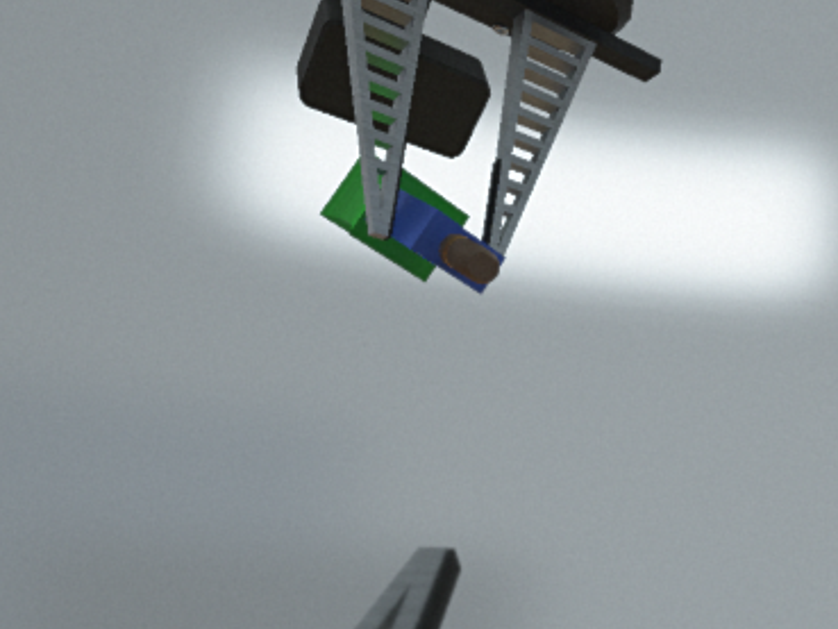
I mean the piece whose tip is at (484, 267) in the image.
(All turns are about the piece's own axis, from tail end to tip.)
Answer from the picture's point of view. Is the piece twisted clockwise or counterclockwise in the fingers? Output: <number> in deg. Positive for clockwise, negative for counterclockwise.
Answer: 18

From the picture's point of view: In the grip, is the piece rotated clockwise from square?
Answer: yes

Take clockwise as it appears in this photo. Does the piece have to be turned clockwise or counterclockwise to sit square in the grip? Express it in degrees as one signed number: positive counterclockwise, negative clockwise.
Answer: 18

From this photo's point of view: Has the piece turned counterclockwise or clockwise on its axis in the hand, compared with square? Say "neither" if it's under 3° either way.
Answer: clockwise
